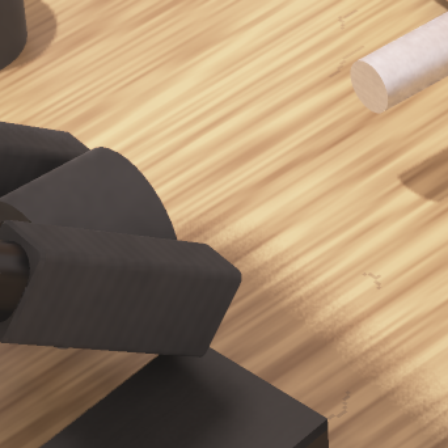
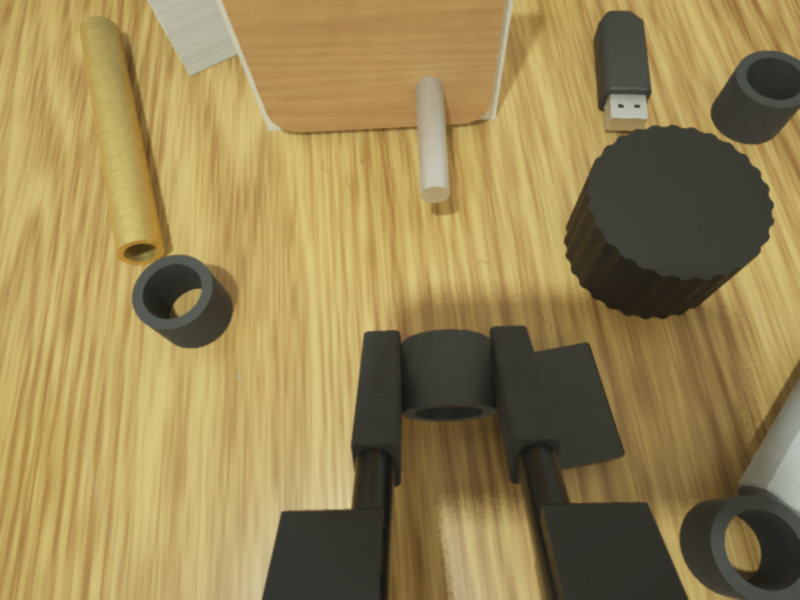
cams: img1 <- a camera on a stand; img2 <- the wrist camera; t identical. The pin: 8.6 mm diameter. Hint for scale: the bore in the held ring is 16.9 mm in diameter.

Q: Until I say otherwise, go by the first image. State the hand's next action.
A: It's lined up and straight, so guide it straight on.
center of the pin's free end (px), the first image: (369, 86)
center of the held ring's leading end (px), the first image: (132, 219)
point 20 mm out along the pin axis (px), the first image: (265, 143)
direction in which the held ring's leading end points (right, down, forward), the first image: [0.79, -0.46, 0.40]
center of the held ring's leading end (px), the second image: (445, 343)
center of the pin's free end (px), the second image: (435, 194)
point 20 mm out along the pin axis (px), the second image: (438, 257)
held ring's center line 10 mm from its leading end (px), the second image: (447, 381)
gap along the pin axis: 45.0 mm
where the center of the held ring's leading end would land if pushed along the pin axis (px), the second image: (437, 194)
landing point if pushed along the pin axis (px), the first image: (372, 87)
